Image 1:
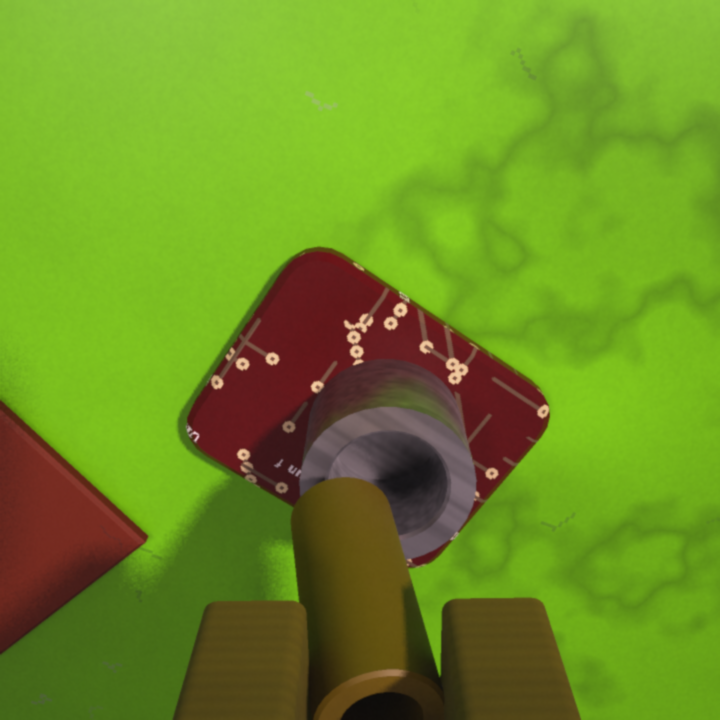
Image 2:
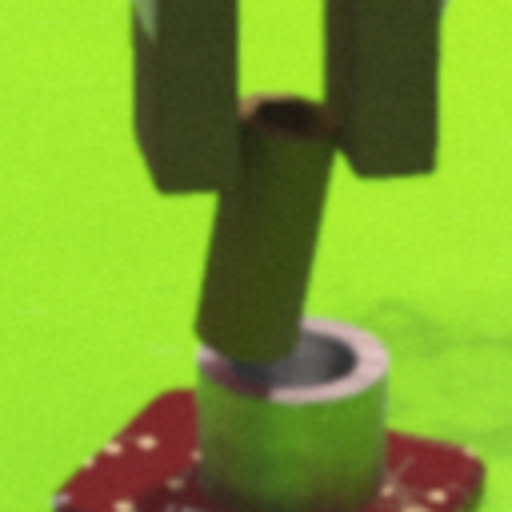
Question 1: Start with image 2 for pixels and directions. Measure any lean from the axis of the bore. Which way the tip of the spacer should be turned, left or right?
It should be turned to the right.
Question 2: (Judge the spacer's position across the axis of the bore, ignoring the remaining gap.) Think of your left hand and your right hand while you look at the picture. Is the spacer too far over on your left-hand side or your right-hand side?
It's too far over on the left-hand side.
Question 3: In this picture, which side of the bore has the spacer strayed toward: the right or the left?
It has strayed toward the left.
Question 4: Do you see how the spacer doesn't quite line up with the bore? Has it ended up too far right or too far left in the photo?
It's ended up too far left.
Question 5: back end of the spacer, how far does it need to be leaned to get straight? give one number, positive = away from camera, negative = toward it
+4°
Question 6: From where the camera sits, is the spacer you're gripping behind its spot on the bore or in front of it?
In front
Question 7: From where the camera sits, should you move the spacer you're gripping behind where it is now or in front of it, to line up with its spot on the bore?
Behind
